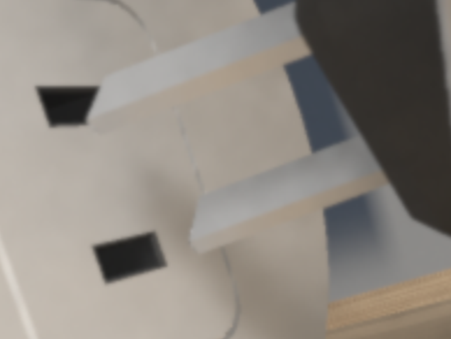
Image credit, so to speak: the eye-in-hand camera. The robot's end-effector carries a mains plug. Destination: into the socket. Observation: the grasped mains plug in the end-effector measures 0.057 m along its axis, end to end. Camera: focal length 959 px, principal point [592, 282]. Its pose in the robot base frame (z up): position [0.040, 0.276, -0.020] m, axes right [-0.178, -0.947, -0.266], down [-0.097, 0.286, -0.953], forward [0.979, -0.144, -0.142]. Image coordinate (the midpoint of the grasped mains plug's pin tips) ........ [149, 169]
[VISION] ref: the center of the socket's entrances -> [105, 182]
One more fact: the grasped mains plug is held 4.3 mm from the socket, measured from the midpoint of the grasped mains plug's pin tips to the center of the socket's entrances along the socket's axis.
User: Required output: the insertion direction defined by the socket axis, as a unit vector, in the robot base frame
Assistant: [0.37, 0.93, 0.00]
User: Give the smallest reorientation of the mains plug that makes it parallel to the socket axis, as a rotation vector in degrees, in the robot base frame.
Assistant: [4, -2, -9]
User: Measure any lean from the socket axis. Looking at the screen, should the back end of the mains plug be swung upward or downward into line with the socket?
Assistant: downward
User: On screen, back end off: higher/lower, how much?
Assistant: Higher, 3.6°
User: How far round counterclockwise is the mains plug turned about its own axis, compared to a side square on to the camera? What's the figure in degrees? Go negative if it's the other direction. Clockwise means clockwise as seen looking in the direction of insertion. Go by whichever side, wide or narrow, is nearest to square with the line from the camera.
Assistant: 27.1
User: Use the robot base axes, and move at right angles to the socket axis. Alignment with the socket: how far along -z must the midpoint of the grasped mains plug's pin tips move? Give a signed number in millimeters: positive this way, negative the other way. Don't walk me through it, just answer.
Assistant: 0
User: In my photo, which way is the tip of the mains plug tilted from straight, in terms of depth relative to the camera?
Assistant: Toward the camera
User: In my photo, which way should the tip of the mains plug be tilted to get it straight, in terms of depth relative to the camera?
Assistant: Away from the camera
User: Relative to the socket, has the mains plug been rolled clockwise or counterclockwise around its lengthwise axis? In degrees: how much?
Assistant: 35.1° counterclockwise
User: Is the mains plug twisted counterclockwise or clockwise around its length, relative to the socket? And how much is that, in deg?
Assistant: 35.1° counterclockwise
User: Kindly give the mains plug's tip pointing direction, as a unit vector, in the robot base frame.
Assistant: [0.23, 0.97, -0.08]
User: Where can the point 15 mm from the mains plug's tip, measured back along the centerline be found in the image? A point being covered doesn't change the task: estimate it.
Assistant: [319, 104]
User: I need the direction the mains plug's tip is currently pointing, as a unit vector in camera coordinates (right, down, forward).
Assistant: [-0.94, 0.33, 0.09]
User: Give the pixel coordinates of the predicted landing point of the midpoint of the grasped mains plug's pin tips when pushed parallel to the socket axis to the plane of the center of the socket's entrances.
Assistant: [105, 183]
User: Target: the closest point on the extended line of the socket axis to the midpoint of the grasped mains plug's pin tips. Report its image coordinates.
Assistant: [149, 168]
